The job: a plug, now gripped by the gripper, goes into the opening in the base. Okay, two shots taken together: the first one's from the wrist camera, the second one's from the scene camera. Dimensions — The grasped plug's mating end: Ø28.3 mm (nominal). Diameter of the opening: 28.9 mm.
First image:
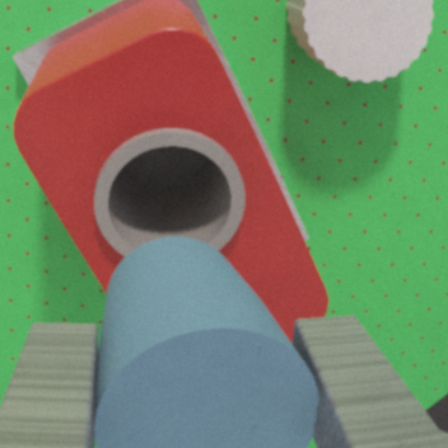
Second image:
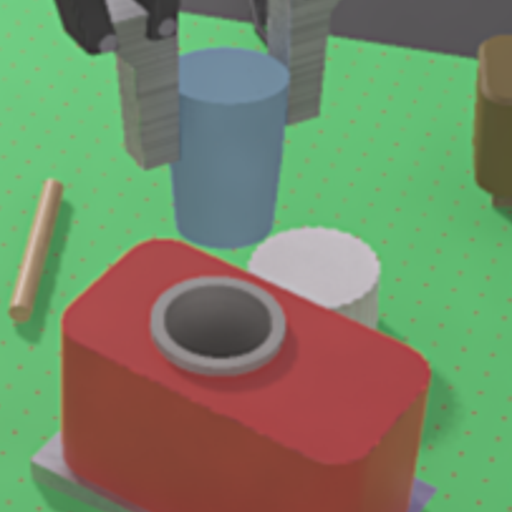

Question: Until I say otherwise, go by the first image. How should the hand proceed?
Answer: Swing the plug's back end 4° left and 8° away from the camera, pivoting on its leading end. Shift the plug 1.9 mm right and 2.2 mm towards the camera. Then guide it straight in.
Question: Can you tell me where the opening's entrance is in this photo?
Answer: [170, 203]
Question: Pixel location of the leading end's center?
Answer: [172, 297]
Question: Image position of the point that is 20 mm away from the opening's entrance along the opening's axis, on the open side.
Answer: [176, 245]
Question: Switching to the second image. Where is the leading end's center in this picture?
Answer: [224, 223]
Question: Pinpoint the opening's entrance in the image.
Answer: [218, 321]
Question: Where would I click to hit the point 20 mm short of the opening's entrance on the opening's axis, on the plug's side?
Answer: [221, 264]
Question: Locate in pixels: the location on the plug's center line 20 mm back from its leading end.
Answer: [225, 154]
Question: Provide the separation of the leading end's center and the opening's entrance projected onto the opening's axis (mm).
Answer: 36.0
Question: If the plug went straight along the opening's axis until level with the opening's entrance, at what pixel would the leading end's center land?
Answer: [217, 328]
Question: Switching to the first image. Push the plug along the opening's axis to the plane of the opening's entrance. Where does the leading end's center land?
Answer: [162, 213]
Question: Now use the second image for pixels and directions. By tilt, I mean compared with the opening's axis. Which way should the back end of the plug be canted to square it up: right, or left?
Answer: It should be canted right.
